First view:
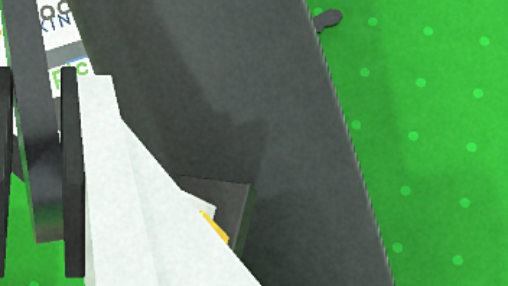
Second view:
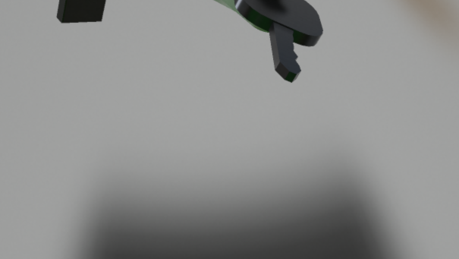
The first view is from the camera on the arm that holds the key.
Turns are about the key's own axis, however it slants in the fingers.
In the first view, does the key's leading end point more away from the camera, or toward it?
away
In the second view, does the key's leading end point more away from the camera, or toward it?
toward
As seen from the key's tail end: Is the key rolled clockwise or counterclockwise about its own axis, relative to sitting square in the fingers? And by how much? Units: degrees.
counterclockwise, 9 deg
